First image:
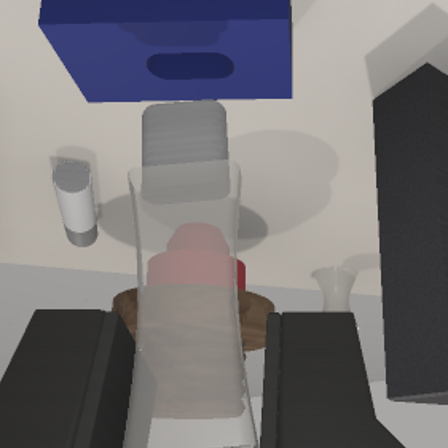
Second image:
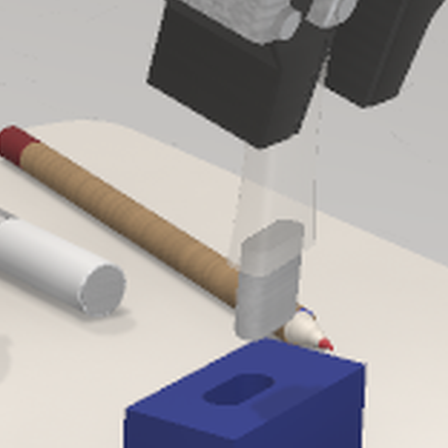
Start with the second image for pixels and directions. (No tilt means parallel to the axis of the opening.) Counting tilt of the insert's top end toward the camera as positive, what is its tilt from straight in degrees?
7.0°
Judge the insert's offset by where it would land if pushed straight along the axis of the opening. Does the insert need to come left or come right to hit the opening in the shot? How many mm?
Left, 4 mm
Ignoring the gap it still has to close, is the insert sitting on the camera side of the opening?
Yes
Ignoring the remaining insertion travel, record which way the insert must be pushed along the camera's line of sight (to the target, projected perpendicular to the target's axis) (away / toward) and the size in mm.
Away, 3 mm
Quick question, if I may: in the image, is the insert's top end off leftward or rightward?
It is off 2.0° rightward.
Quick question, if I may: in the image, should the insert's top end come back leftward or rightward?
It should come back 2.0° leftward.
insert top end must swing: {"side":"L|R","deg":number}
{"side":"L","deg":2.0}
